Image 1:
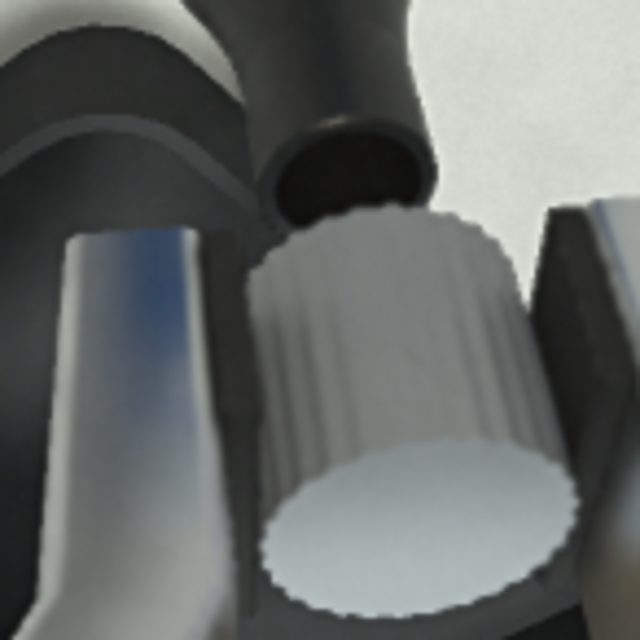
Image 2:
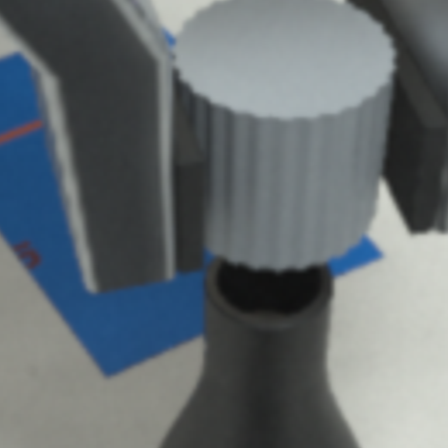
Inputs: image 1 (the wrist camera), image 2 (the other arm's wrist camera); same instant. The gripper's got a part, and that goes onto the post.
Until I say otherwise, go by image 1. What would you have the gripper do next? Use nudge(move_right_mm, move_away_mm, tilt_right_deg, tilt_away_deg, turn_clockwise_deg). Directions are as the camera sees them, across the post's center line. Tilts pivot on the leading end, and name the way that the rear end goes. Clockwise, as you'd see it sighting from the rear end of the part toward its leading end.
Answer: nudge(-0.2, -0.2, 0, 0, 0)
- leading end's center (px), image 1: (376, 308)
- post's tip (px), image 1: (349, 187)
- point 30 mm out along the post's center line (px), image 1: (416, 531)
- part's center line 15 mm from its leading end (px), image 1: (411, 488)
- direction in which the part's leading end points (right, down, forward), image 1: [-0.05, -0.69, 0.73]
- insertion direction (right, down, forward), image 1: [-0.05, -0.69, 0.73]
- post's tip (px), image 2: (269, 279)
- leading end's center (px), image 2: (276, 198)
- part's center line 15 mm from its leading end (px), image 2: (282, 80)
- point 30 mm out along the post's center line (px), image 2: (280, 51)
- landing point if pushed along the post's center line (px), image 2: (272, 280)
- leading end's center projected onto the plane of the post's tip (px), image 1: (352, 189)
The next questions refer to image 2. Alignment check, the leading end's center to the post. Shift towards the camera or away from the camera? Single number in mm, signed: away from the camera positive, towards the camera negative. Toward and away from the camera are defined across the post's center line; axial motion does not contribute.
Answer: 0.1
